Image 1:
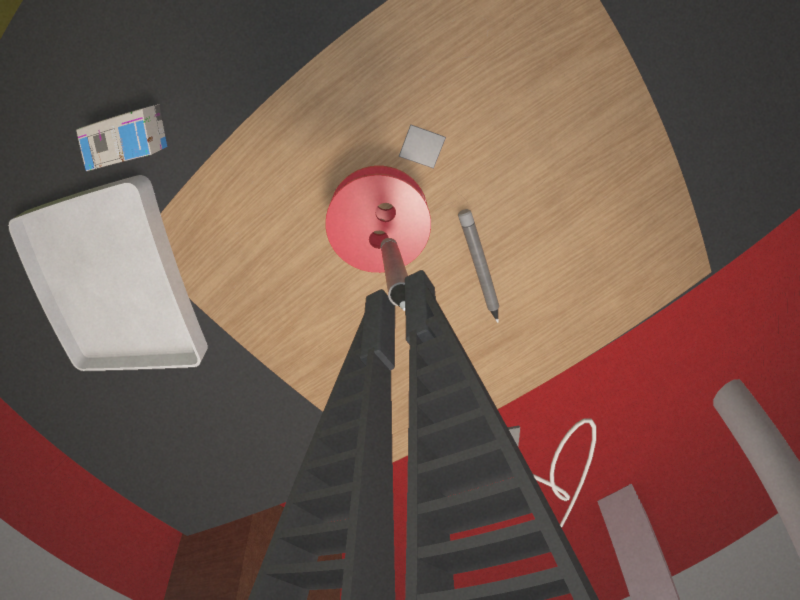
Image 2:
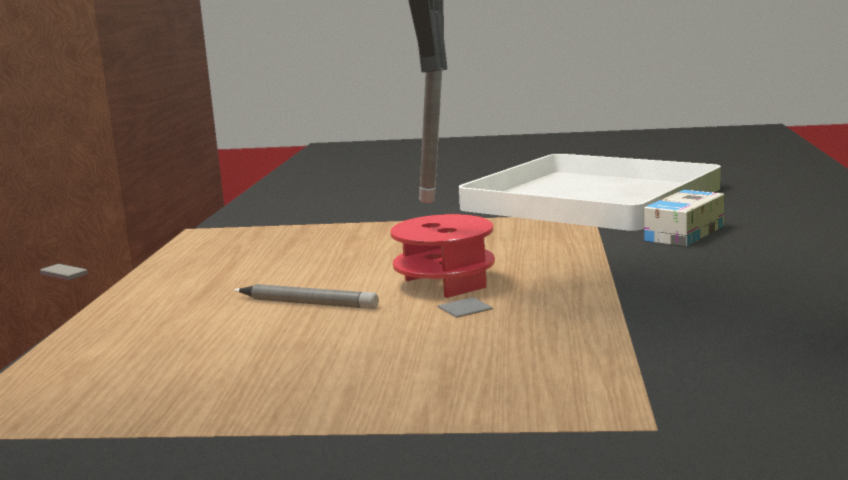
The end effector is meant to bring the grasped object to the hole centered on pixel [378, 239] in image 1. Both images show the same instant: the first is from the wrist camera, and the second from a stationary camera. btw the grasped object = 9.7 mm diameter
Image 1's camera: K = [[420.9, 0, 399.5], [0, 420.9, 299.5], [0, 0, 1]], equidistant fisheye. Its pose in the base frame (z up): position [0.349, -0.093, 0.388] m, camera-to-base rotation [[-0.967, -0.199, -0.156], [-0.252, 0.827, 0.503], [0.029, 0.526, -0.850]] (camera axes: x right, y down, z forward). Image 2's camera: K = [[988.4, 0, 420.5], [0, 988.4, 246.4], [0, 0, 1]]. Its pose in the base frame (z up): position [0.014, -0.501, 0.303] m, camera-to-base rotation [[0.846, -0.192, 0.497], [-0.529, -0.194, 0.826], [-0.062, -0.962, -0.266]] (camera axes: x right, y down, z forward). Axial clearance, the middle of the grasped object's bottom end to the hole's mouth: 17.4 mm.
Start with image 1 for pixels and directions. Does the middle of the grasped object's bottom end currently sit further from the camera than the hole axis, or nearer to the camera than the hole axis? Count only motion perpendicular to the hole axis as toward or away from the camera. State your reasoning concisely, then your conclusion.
Image 1: leading end at [389, 245], hole at [378, 239]
Image 2: leading end at [426, 200], hole at [431, 225]
Let g be the gap along the axis, d the offset away from image 1's camera, and s the offset to the right in image 1
s ≈ 6.0 mm
In image 1 it looks 3.2 mm out along the axis: 0.4 g + 0.92 d - 0.03 s = 3.2
In image 2 it looks 15.1 mm out along the axis: 0.97 g + 0.17 d - 0.17 s = 15.1
Solving: g = 17.3 mm, d = -3.8 mm
=> Nearer
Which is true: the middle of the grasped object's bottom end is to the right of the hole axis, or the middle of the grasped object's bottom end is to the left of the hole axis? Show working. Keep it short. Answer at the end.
Leading end at [389, 245], hole at [378, 239]
Gap along the axis ≈ 17.4 mm
Pushed straight in, it lands at [388, 233]
Its miss has a component of 9.9 px to the right
Scale that way ≈ 1.65 px/mm
Offset = 9.9 / 1.65 = 6.0 mm
=> Right
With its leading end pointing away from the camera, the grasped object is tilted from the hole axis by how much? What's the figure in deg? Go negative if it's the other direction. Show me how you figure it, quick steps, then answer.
Leading end at [389, 245]
50 mm back along its center line: [395, 270]
If it were straight, that would be at [389, 290]
The difference has a component of 18.9 px nearer to the camera
At about 1.91 px/mm, that's 18.9 / 1.91 = 9.9 mm
Its back end leans asin(9.9 / 50) = 11° that way, so its leading end points further from the camera
=> +11
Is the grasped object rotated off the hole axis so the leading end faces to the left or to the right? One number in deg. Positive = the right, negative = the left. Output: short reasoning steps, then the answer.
Leading end at [389, 245]
50 mm back along its center line: [395, 270]
If it were straight, that would be at [389, 290]
The difference has a component of 5.0 px to the right
At about 2.18 px/mm, that's 5.0 / 2.18 = 2.3 mm
Its back end leans asin(2.3 / 50) = 3° that way, so its leading end points to the left
=> -3
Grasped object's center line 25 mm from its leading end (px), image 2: [429, 162]
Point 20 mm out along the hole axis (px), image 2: [429, 193]
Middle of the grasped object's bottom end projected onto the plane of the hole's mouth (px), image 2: [428, 228]
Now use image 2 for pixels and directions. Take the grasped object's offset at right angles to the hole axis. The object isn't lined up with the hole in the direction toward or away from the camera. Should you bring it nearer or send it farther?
Farther
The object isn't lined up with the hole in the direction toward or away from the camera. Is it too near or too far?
Too near
